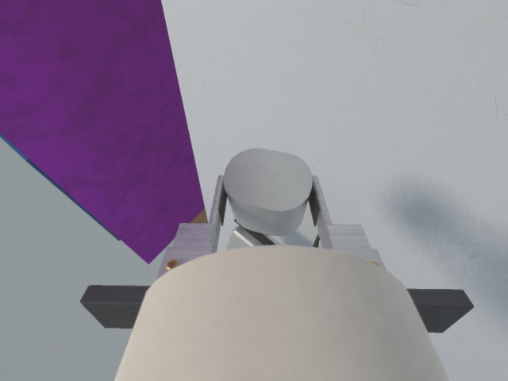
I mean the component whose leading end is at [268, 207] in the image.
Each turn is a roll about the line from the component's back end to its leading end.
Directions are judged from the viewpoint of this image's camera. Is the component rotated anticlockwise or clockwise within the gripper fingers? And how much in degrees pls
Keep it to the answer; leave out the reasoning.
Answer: clockwise, 15.1 degrees

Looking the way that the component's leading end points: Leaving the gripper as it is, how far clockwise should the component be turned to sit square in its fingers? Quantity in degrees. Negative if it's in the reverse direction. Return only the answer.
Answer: -15.1

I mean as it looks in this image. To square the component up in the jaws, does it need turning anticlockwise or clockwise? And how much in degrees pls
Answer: anticlockwise, 15.1 degrees
